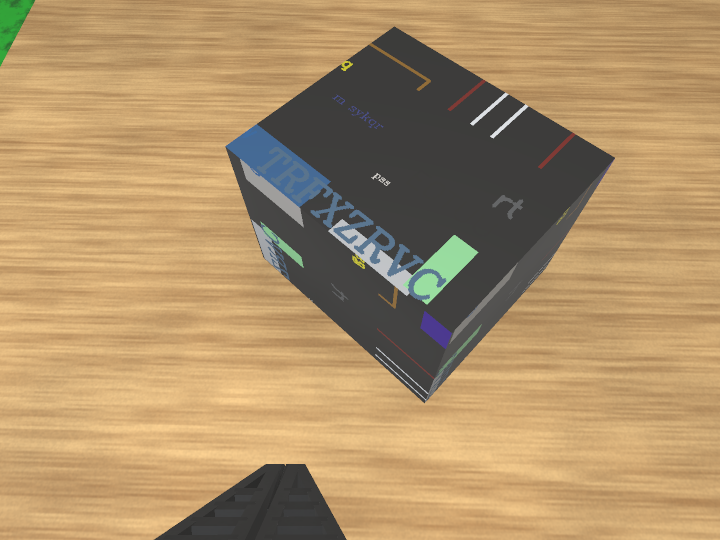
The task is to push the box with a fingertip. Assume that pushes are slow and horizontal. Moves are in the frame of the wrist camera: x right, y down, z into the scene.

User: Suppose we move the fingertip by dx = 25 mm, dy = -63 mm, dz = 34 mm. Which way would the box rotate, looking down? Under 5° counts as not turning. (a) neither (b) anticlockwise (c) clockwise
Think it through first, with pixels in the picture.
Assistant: The push goes from [286, 497] to [383, 240].
In the picture, it goes mostly up.
The center of mass is at [409, 216]. Projected to the push's height, it's at [406, 242].
The push's line passes left of the center of mass.
Pushing up, left of the center of mass, turns it clockwise.
Answer: c
